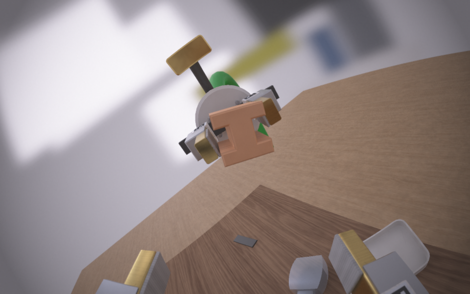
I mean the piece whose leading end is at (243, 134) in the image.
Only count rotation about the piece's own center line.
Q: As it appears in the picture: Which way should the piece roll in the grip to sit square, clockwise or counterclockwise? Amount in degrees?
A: counterclockwise, 16°
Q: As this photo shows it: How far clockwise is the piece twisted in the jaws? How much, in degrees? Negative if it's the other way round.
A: 16
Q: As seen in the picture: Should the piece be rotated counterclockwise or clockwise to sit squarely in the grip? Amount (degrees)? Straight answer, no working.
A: counterclockwise, 16°
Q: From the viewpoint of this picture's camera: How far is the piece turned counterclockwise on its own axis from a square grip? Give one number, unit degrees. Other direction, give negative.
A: -16
